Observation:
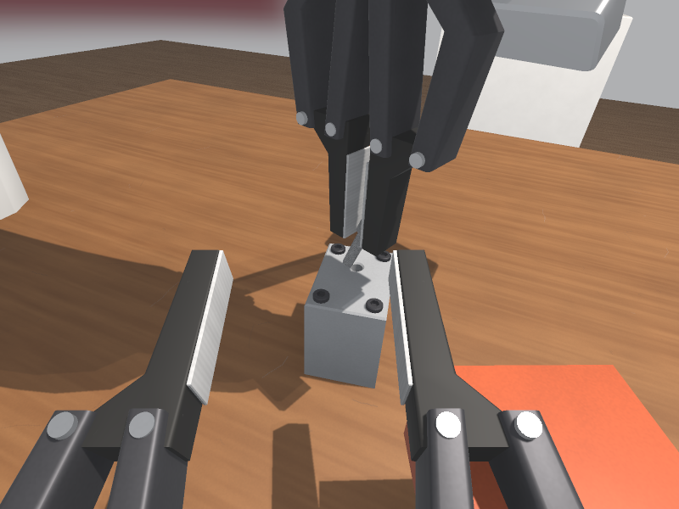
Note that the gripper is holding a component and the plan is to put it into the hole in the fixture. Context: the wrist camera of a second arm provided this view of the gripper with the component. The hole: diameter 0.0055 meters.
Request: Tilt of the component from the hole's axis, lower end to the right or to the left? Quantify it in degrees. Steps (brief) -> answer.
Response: Lower end at (347, 262)
10 mm back along its center line: (355, 249)
If it were straight, that would be at (349, 244)
The difference has a component of 6.5 px to the right
At about 2.3 px/mm, that's 6.5 / 2.3 = 2.8 mm
Its tail end leans asin(2.8 / 10) = 16° that way, so its lower end points to the left
So: left, 16°
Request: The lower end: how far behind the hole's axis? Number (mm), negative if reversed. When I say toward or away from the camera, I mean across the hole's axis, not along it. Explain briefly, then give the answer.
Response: Lower end at (347, 262), hole at (356, 266)
Gap along the axis ≈ 1.4 mm
Pushed straight in, it lands at (347, 265)
Its miss has a component of 0.8 px away from the viewer
Scale that way ≈ 1.35 px/mm
Offset = 0.8 / 1.35 = 0.6 mm
So: 0.6
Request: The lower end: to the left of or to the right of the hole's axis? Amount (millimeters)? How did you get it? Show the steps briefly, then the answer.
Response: Lower end at (347, 262), hole at (356, 266)
Gap along the axis ≈ 1.4 mm
Pushed straight in, it lands at (347, 265)
Its miss has a component of 9.4 px to the left
Scale that way ≈ 2.21 px/mm
Offset = 9.4 / 2.21 = 4.3 mm
So: left, 4.3 mm
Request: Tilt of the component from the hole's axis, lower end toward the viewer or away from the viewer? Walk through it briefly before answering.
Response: Lower end at (347, 262)
10 mm back along its center line: (355, 249)
If it were straight, that would be at (349, 244)
The difference has a component of 3.0 px toward the viewer
At about 1.31 px/mm, that's 3.0 / 1.31 = 2.3 mm
Its tail end leans asin(2.3 / 10) = 13° that way, so its lower end points away from the viewer
So: away
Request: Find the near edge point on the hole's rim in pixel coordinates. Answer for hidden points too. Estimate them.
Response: (356, 270)
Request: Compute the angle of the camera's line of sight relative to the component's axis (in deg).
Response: 41°
